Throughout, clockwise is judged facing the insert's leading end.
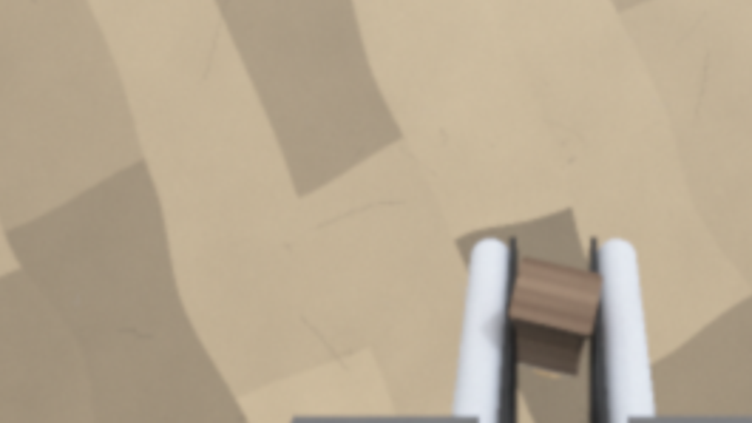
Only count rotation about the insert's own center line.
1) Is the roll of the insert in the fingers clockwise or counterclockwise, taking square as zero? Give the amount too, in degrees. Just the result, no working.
13 degrees counterclockwise

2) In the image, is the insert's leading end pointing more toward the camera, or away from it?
Away
